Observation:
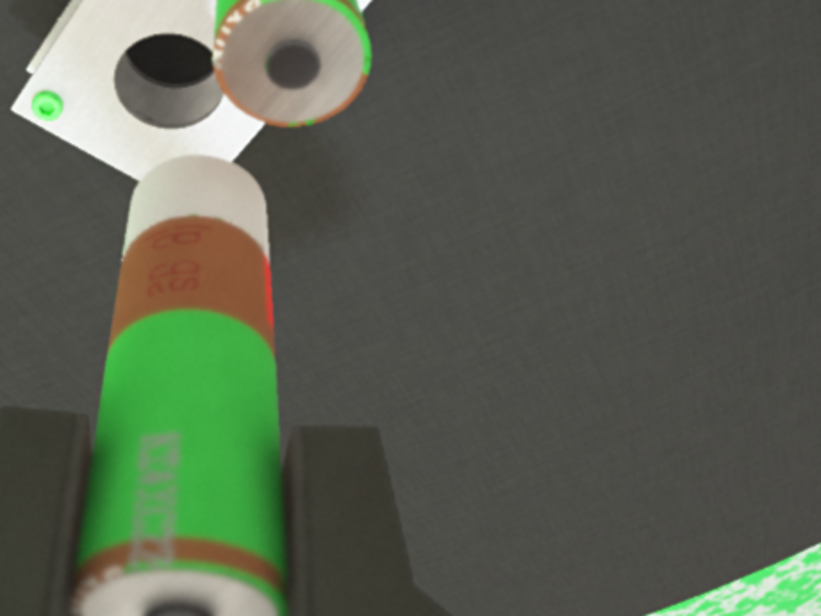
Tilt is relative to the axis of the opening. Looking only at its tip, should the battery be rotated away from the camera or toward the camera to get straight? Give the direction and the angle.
Toward the camera, 4°

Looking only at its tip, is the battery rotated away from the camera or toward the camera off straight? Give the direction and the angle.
Away from the camera, 4°

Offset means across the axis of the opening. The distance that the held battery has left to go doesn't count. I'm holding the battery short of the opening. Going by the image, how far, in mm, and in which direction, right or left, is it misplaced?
7 mm, right
